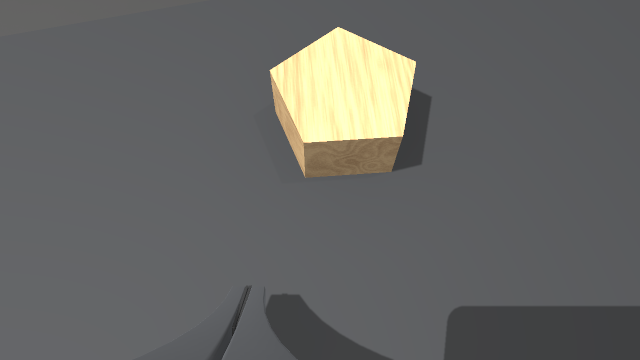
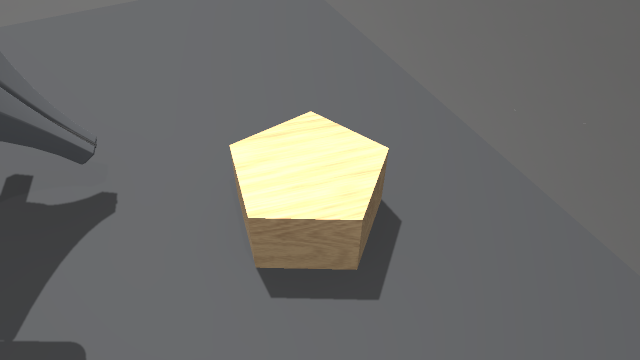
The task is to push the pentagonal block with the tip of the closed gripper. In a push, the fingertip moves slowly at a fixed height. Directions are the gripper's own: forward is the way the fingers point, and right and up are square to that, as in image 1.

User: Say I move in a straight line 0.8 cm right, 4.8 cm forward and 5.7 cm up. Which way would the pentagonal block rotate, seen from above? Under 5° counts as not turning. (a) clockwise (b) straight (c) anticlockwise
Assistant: a

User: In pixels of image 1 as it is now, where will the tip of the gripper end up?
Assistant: [285, 103]

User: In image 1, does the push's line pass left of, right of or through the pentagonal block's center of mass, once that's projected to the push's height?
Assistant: Left of it
